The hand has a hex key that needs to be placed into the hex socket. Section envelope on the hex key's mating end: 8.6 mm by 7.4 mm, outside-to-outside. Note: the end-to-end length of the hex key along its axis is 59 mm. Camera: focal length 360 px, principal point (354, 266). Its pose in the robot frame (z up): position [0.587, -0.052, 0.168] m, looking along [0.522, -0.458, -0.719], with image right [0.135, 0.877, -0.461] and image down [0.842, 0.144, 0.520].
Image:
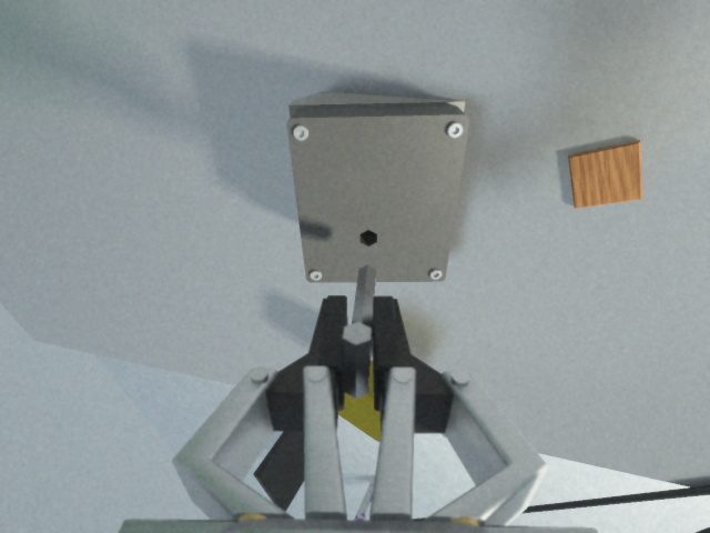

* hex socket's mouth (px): (368, 238)
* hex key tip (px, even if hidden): (367, 272)
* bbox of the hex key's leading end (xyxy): [360, 265, 375, 279]
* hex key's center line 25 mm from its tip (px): (363, 311)
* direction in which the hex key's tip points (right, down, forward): [0.09, -0.57, 0.82]
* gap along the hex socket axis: 24.6 mm
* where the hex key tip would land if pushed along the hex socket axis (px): (366, 242)
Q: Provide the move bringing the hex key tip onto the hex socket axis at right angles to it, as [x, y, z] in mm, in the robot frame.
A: [-2.3, 1.0, -0.3]
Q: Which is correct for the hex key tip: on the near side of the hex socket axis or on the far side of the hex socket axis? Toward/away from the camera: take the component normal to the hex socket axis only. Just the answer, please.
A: far side
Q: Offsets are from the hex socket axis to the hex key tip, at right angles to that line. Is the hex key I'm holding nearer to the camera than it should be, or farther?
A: It's farther than it should be.
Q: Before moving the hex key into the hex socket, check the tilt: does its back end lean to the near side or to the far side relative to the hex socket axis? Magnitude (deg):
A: 0.4° to the near side
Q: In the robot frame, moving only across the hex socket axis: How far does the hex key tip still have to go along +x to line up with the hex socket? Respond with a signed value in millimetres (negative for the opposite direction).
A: -2.3
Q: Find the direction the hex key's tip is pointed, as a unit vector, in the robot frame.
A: [-0.04, -0.38, -0.92]
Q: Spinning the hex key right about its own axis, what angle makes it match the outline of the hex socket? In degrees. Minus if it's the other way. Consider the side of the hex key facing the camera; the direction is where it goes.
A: -1.2
